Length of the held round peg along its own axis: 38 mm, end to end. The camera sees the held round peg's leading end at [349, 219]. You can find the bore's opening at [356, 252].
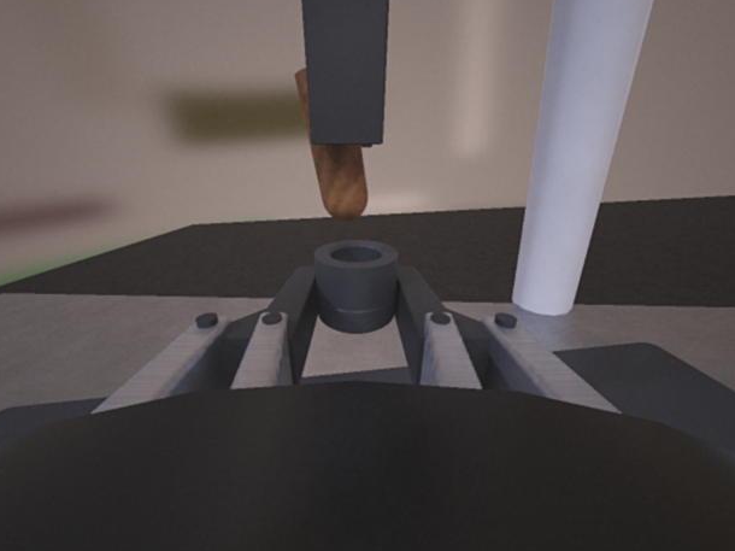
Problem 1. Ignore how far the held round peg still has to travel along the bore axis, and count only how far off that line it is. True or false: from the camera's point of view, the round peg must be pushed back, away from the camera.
True
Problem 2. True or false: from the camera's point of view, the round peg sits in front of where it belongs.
True
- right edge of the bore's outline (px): [381, 252]
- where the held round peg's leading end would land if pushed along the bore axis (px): [349, 255]
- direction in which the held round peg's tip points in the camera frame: [0.17, 0.89, 0.43]
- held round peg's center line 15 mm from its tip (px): [340, 169]
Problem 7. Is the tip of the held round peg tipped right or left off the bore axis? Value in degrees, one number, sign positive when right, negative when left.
10
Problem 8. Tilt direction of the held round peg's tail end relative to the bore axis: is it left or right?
left
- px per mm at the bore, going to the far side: 1.0
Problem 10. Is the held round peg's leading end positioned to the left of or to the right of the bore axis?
left
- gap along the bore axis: 11.9 mm
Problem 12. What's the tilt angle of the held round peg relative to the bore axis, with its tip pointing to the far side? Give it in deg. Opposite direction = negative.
2
